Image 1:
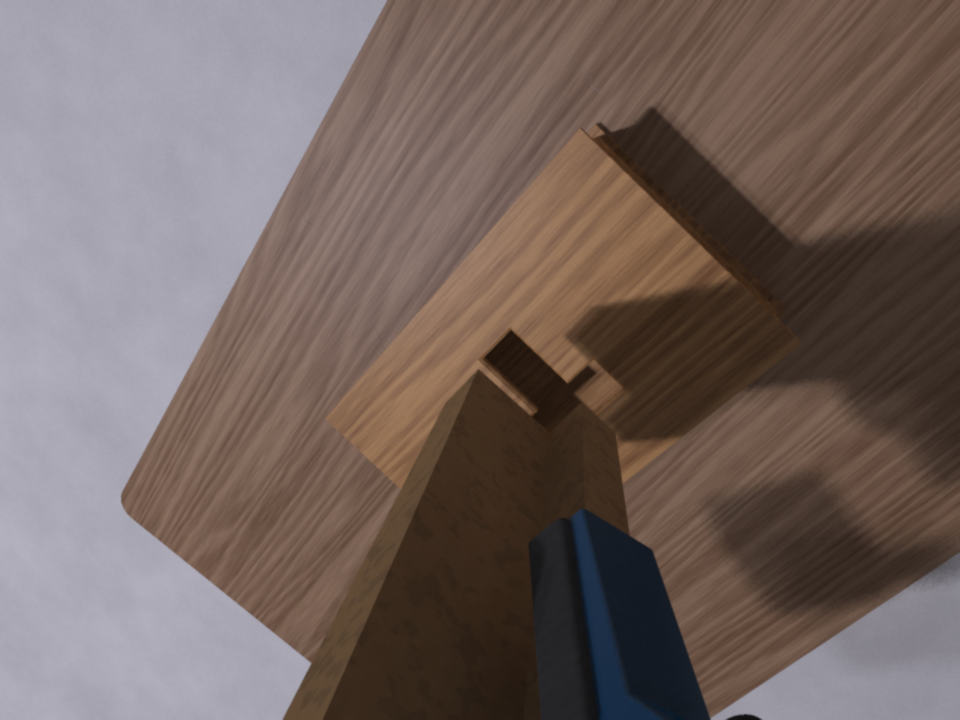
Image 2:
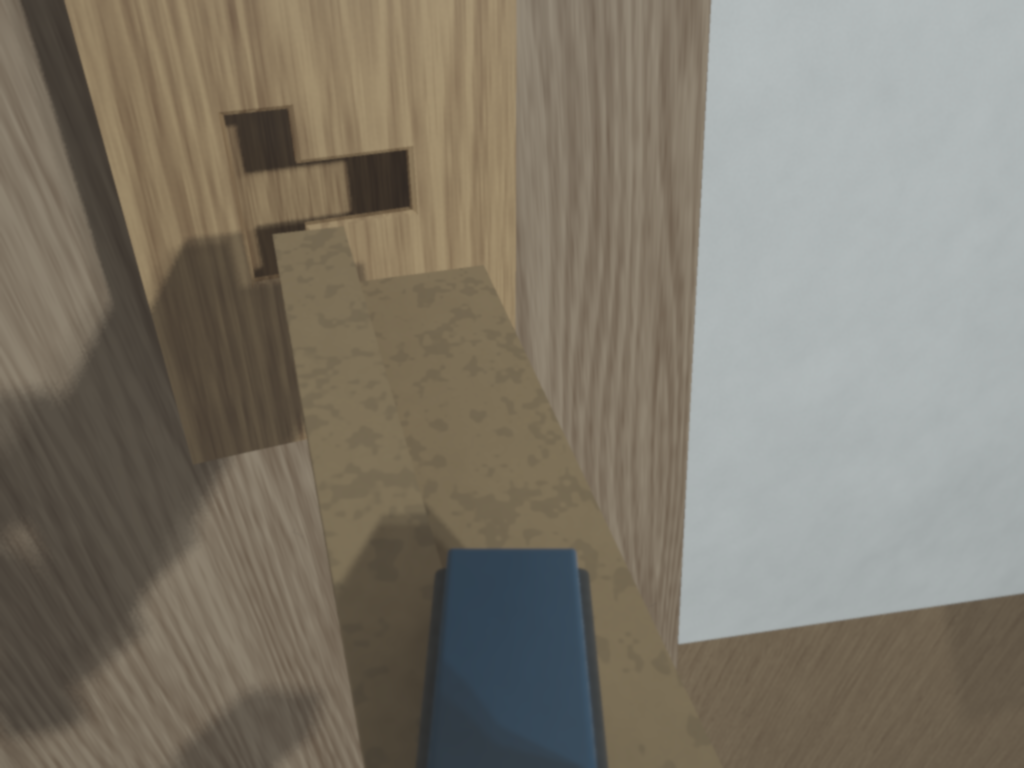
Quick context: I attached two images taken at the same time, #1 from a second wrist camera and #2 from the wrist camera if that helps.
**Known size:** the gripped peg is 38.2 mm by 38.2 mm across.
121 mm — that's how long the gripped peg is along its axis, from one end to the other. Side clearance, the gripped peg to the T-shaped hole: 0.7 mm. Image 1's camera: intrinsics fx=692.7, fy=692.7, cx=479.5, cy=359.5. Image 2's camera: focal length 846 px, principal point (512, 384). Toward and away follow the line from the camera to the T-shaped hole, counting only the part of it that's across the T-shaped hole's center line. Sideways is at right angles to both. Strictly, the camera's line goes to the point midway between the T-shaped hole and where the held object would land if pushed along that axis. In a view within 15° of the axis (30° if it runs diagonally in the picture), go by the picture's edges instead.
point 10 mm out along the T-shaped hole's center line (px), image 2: (337, 208)
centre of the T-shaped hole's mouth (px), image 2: (328, 193)
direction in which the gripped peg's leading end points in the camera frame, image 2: [-0.29, -0.66, 0.69]
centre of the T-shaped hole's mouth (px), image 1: (538, 386)
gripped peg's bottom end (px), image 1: (513, 432)
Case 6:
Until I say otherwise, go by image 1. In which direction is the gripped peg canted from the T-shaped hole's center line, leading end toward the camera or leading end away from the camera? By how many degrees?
away, 7 degrees
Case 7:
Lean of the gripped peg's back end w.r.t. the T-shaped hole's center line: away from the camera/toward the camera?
toward
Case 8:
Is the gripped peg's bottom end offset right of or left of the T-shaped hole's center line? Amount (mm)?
right, 0.1 mm
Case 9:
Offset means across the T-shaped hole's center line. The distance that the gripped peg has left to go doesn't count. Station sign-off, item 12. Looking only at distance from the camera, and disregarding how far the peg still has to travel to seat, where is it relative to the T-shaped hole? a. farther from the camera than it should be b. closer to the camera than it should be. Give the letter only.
b
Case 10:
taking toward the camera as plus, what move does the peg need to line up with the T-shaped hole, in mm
-6.2 mm
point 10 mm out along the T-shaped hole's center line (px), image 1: (532, 397)
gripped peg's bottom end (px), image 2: (387, 306)
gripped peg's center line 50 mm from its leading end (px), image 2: (449, 502)
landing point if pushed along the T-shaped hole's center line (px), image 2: (339, 216)
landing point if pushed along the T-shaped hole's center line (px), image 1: (547, 371)
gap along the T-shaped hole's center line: 46.7 mm
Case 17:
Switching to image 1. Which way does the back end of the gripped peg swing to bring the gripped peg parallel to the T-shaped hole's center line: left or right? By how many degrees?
left, 6 degrees
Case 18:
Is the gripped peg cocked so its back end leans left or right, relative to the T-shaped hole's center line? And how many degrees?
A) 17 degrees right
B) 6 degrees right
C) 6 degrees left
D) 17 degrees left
B
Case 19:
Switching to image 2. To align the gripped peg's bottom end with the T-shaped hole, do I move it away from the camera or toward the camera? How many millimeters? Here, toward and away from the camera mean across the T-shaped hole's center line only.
toward, 6.2 mm
